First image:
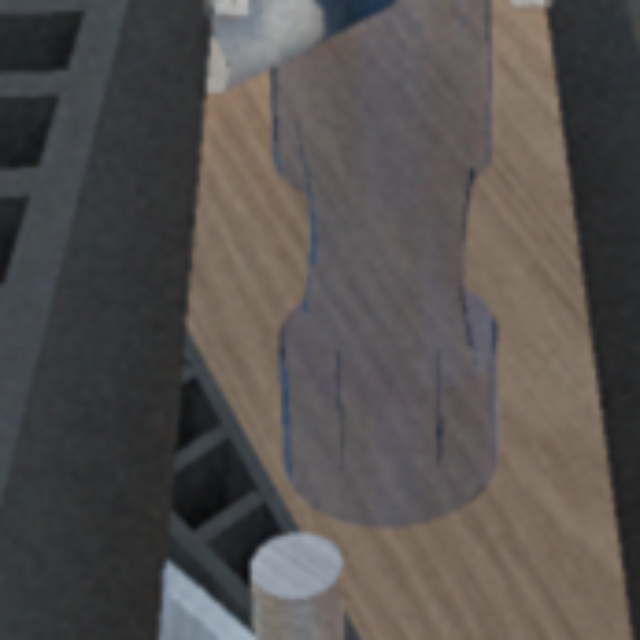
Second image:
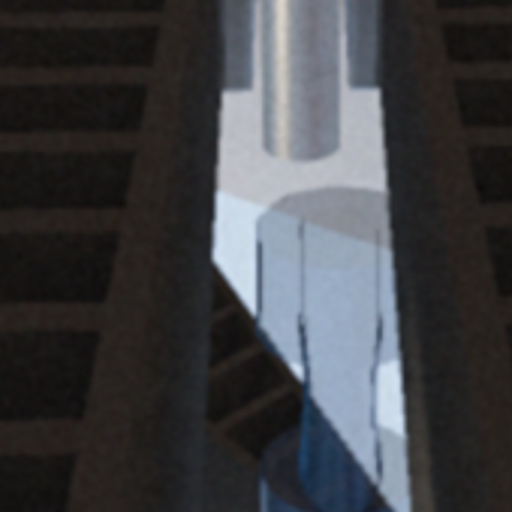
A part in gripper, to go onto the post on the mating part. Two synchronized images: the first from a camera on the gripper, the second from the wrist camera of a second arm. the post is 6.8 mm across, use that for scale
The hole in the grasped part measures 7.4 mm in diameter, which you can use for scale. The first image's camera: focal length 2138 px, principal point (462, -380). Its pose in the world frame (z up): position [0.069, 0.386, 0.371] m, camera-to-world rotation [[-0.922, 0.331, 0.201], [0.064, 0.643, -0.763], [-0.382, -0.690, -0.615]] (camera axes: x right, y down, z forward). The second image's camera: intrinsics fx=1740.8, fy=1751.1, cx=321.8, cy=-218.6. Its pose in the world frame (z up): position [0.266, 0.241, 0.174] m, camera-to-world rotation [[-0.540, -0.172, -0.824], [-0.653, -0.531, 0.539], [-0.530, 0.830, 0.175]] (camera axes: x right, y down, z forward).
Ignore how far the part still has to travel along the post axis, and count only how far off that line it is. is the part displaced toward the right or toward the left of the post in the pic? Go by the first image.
toward the right
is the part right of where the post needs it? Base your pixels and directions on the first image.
yes
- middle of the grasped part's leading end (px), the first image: (391, 455)
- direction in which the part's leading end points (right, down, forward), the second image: [-0.01, -0.97, -0.24]
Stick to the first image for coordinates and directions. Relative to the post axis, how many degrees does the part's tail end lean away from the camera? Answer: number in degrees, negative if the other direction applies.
0
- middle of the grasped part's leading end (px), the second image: (340, 224)
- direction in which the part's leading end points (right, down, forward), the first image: [0.01, 0.96, 0.29]
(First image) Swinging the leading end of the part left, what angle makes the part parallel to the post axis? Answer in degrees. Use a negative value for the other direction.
0
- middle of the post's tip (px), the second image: (301, 144)
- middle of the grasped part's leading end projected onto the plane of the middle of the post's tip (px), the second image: (339, 110)
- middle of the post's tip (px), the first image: (296, 565)
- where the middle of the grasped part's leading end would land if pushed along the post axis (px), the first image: (394, 583)
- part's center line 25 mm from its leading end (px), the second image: (340, 463)
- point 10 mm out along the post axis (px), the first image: (292, 452)
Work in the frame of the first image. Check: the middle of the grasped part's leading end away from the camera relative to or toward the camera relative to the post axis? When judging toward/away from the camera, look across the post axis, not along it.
toward
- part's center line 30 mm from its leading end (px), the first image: (381, 86)
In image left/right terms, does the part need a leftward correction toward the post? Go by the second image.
Yes
